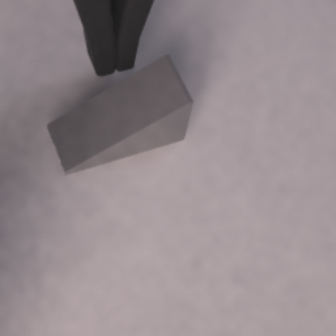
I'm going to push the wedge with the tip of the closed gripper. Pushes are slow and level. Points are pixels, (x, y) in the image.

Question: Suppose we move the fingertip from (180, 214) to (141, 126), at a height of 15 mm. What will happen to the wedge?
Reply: It slides along with almost no turn.

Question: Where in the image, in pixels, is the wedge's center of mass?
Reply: (132, 116)
